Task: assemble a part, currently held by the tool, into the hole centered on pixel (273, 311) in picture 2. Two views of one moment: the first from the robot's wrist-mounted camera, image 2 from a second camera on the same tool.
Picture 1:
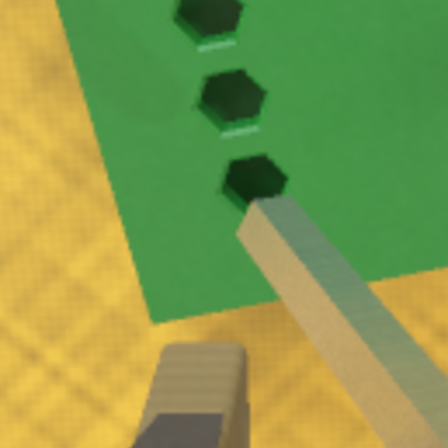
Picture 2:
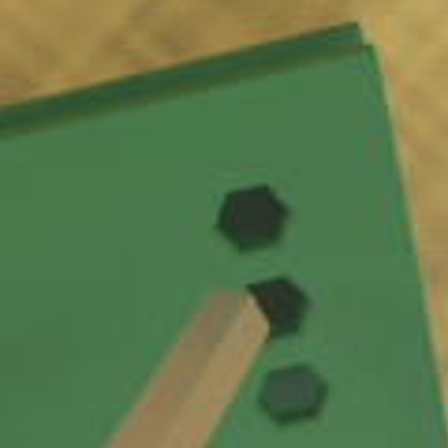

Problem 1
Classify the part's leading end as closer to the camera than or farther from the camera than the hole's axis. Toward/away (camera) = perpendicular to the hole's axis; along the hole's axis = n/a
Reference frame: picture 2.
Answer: closer
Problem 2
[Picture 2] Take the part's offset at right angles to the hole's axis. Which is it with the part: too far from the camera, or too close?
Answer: Too close to the camera, 9.4 mm.
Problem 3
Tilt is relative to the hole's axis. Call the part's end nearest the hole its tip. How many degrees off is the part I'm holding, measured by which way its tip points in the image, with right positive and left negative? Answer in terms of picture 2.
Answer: 22°
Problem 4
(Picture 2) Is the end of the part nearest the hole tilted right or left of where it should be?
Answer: right
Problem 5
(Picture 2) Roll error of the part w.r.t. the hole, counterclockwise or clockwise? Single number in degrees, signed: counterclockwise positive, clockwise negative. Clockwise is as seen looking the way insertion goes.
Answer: -12
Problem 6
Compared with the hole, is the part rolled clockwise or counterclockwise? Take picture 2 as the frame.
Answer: clockwise
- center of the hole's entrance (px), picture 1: [231, 102]
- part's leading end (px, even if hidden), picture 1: [271, 226]
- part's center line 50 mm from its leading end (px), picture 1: [429, 429]
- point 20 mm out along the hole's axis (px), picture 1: [211, 166]
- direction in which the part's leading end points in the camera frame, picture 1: [-0.37, -0.17, 0.91]
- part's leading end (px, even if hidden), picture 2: [232, 320]
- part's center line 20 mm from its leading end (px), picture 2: [175, 414]
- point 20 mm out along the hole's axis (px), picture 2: [292, 383]
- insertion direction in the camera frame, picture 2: [0.00, -0.27, 0.96]
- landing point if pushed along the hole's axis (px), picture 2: [218, 253]
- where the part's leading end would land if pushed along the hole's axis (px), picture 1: [284, 158]
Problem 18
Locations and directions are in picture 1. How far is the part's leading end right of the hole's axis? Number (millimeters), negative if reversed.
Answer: 8.7
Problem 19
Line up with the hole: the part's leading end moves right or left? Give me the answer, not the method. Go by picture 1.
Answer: left
